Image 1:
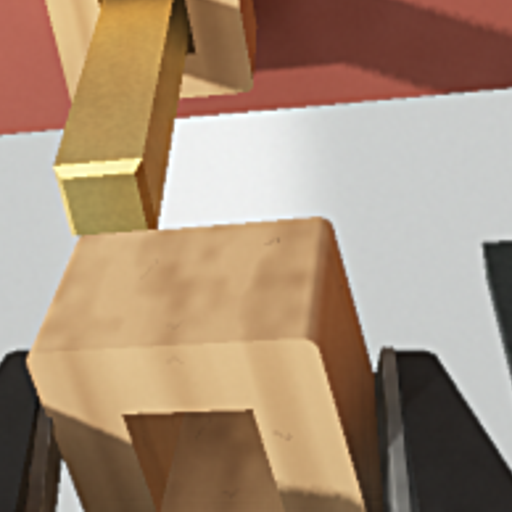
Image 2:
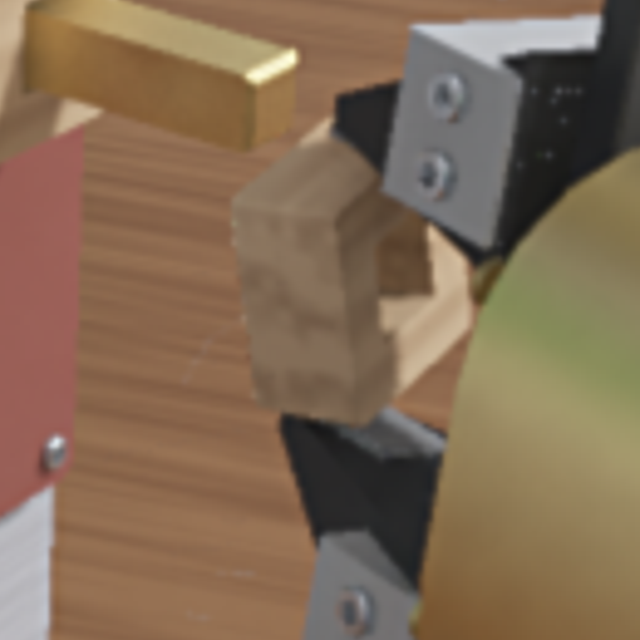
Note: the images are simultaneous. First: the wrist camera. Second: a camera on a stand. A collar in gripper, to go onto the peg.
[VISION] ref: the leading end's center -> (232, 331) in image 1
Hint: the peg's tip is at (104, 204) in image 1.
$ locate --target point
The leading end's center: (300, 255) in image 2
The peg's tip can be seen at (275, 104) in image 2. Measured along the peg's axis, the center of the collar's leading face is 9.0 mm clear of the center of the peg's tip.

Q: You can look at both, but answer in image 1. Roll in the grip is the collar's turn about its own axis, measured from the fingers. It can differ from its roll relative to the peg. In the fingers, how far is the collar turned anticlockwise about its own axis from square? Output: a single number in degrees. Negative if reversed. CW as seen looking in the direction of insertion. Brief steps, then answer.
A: Across its leading end, its midline runs from (111, 338) to (361, 324)
Square in the fingers, that would run from (106, 312) to (364, 351)
So it's rolled about 15° anticlockwise
Answer: 15

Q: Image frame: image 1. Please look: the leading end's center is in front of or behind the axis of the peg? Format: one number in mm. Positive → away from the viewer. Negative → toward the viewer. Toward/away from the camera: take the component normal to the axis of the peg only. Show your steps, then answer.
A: Image 1: leading end at (232, 331), peg at (104, 204)
Image 2: leading end at (300, 255), peg at (275, 104)
Let g be the gap along the axis, d the offset away from image 1's camera, and s the offset to the right in image 1
s ≈ 14.1 mm
In image 1 it looks 8.2 mm out along the axis: 0.72 g + 0.69 d - 0.06 s = 8.2
In image 2 it looks 7.1 mm out along the axis: 0.86 g - 0.5 d + 0.09 s = 7.1
Solving: g = 9.0 mm, d = 3.8 mm
Answer: 3.8

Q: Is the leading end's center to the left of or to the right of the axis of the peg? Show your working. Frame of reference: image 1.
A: Leading end at (232, 331), peg at (104, 204)
Gap along the axis ≈ 9.0 mm
Pushed straight on, it lands at (237, 252)
Its miss has a component of 138.6 px to the right
Scale that way ≈ 9.84 px/mm
Offset = 138.6 / 9.84 = 14.1 mm
Answer: Right

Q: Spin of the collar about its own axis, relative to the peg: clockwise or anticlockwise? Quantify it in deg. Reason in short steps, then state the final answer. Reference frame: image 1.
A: Across its leading end, its midline runs from (111, 338) to (361, 324)
Matched to the peg, that would run from (108, 327) to (364, 336)
So it's rolled about 6° anticlockwise
Answer: Anticlockwise, 6 deg

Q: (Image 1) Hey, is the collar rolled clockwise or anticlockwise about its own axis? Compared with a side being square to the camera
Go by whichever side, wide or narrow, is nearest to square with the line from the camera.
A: Anticlockwise

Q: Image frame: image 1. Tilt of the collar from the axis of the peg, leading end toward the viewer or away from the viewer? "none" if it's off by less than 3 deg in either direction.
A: none

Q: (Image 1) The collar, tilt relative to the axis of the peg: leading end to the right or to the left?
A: Right

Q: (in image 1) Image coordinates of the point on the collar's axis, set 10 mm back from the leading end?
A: (211, 432)

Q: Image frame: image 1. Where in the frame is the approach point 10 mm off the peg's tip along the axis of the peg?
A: (85, 289)

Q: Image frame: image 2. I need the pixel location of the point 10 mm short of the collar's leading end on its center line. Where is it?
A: (381, 268)

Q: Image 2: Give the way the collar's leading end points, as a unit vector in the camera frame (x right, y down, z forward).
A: [-0.84, -0.07, 0.54]

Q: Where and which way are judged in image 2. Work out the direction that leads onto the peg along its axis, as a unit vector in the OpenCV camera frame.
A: [-0.81, -0.20, 0.55]

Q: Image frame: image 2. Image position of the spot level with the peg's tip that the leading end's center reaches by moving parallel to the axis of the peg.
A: (231, 232)

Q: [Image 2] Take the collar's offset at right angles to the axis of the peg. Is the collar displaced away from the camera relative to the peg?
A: No

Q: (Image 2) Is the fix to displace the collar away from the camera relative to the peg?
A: Yes

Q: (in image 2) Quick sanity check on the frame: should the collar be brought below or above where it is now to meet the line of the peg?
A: Above
